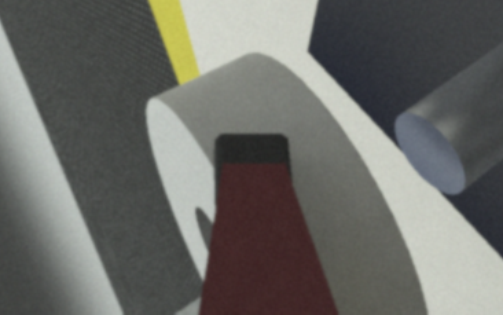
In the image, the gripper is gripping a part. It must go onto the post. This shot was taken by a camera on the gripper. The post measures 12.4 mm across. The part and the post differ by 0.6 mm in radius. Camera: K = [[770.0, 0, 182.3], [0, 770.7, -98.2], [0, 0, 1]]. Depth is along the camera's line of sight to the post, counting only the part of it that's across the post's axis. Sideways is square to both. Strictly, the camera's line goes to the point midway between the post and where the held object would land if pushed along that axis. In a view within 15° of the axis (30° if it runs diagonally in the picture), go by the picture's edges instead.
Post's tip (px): [428, 153]
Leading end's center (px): [319, 203]
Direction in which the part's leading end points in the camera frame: [0.89, -0.34, 0.31]
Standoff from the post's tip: 17 mm
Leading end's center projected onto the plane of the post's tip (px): [412, 136]

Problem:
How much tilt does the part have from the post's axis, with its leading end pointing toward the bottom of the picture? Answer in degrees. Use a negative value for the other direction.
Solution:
6

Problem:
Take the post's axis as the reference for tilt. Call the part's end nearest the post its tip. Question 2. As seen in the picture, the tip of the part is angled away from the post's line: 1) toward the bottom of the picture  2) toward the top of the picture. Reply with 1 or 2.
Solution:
1

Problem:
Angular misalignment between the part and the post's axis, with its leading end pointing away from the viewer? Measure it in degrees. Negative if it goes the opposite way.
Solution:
-4

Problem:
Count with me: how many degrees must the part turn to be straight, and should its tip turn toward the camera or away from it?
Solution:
4 degrees, away from the camera.
